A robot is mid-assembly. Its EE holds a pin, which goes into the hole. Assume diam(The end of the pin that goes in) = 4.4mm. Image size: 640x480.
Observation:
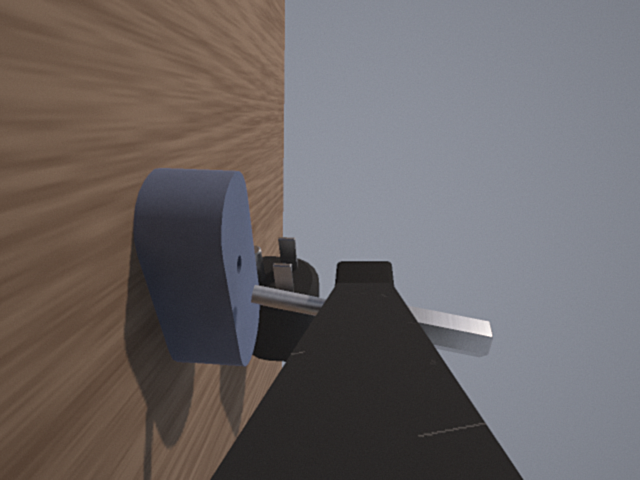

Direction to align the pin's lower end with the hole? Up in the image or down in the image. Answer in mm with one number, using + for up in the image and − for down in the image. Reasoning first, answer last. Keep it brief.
Tip at [253, 293], hole at [239, 264]
Gap along the axis ≈ 4.2 mm
Pushed straight in, it lands at [235, 292]
Its miss has a component of 28.6 px down in the image
Scale that way ≈ 4.13 px/mm
Offset = 28.6 / 4.13 = 6.9 mm
Answer: 6.9
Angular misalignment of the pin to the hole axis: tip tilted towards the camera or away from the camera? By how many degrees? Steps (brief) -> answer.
If it were straight, the pin would be seen about 79° from end-on
It's seen about 84° from end-on
Its tail end leans 84 - 79 = 5° away from the camera, so its tip points towards the camera
Answer: towards, 5°
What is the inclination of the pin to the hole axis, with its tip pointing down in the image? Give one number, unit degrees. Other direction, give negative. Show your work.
Tip at [253, 293]
50 mm back along its center line: [456, 334]
If it were straight, that would be at [464, 305]
The difference has a component of 30.1 px down in the image
At about 4.25 px/mm, that's 30.1 / 4.25 = 7.1 mm
Its tail end leans asin(7.1 / 50) = 8° that way, so its tip points up in the image
Answer: -8
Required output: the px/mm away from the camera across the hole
1.0
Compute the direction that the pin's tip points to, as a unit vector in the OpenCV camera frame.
[-0.98, -0.20, -0.01]
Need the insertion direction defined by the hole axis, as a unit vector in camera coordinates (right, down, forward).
[-1.00, -0.05, 0.07]
